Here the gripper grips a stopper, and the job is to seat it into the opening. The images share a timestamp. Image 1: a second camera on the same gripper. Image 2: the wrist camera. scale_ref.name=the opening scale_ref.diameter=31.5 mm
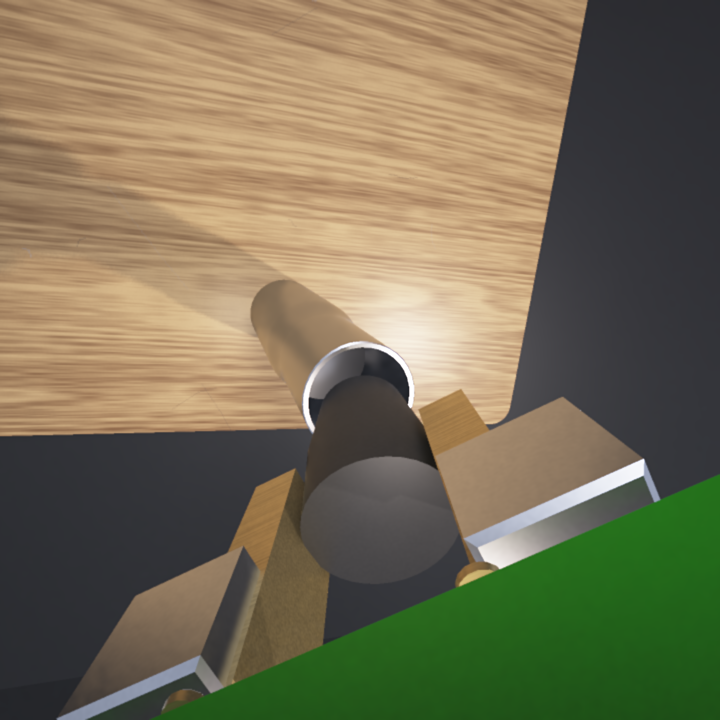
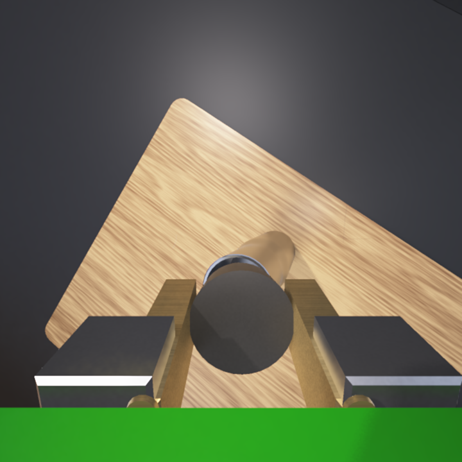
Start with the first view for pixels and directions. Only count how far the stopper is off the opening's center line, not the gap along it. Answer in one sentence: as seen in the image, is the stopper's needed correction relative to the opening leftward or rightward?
Its needed correction is rightward.

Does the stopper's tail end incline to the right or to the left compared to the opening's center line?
left

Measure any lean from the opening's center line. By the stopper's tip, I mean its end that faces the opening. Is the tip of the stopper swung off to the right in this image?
Yes.

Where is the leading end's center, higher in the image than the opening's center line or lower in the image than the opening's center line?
lower

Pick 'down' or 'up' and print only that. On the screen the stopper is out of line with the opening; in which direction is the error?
down

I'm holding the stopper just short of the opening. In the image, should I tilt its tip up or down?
Down

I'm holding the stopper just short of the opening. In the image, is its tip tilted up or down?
Up
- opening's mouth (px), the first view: (360, 399)
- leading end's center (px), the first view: (362, 413)
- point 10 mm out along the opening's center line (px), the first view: (371, 411)
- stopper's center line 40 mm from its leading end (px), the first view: (379, 510)
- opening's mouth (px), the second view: (236, 290)
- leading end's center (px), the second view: (238, 289)
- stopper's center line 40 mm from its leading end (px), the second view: (241, 318)
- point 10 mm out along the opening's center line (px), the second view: (231, 296)
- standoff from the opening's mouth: 4.8 mm
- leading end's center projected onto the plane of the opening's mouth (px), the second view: (241, 286)
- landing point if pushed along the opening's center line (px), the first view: (357, 407)

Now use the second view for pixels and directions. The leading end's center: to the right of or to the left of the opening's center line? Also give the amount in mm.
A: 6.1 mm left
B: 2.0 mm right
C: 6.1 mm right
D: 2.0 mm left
B

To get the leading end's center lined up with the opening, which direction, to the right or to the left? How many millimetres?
left, 2.0 mm
